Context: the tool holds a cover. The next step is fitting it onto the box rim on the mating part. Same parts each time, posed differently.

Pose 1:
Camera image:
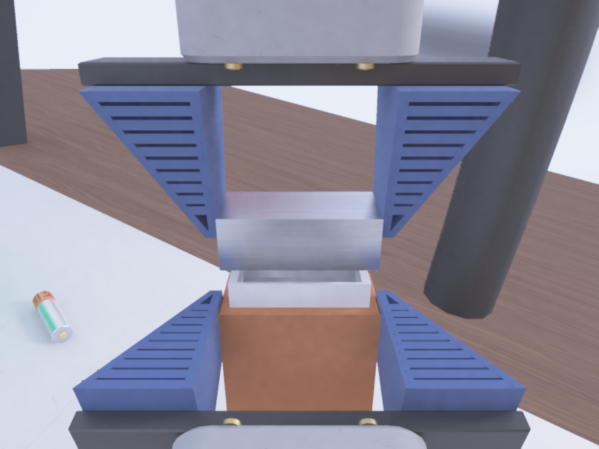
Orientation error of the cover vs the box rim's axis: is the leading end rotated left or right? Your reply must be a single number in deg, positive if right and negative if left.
0
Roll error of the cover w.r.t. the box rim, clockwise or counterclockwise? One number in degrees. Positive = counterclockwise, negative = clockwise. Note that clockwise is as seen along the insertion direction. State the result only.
0
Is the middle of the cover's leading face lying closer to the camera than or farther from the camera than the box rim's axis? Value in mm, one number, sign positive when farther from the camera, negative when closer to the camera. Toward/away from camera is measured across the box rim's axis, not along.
0.0
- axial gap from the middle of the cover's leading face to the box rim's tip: 6.0 mm

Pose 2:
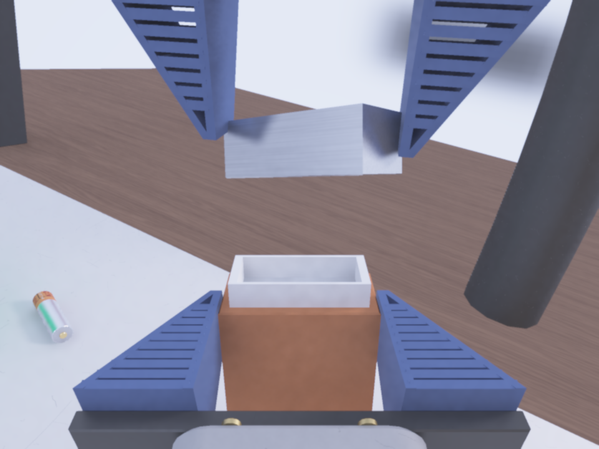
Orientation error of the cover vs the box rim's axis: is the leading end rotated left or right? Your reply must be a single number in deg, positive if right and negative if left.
1
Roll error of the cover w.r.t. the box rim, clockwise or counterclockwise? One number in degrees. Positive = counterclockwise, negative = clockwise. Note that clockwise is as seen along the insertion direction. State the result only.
-37
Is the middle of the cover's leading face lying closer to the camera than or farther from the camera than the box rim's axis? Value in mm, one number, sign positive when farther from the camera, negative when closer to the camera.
-2.1
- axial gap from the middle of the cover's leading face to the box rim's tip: 34.0 mm

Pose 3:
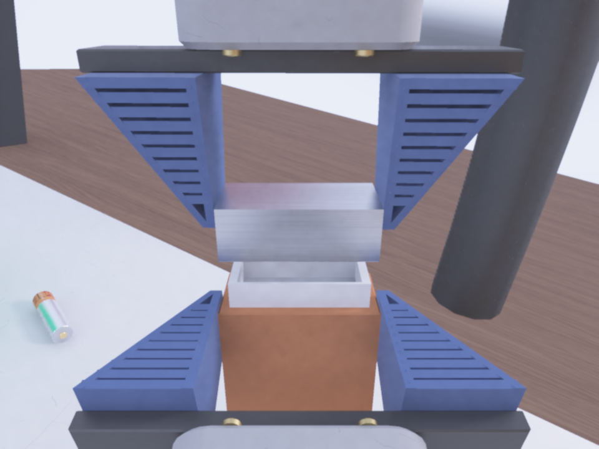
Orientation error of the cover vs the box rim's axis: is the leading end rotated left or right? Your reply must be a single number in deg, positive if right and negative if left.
0
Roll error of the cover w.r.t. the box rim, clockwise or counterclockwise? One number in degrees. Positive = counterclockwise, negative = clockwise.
0
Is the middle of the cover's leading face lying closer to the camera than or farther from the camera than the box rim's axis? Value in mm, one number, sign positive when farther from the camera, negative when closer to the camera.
-0.1
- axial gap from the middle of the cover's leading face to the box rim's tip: 9.2 mm
